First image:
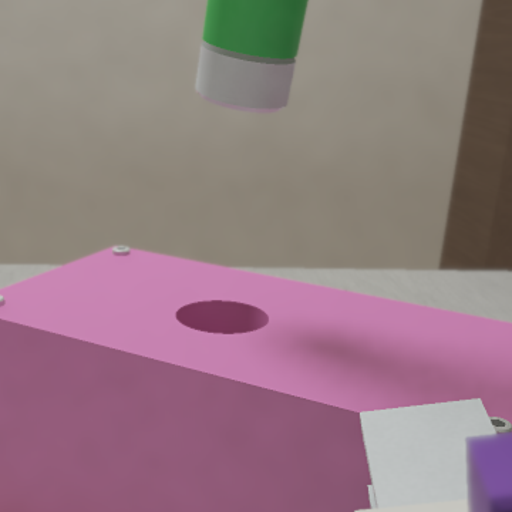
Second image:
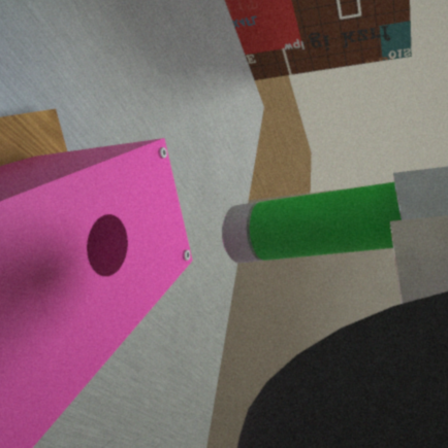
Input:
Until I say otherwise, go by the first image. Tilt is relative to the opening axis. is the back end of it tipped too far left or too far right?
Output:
right
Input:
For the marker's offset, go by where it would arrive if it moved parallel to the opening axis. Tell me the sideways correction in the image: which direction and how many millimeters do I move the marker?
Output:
Left, 1.5 mm
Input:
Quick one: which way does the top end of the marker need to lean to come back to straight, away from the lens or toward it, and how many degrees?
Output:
Away from the lens, 8.8°
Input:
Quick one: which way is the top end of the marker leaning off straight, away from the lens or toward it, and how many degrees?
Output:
Toward the lens, 8.8°
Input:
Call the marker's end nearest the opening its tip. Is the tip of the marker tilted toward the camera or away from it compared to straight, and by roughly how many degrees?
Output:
Away from the camera, 8.8°
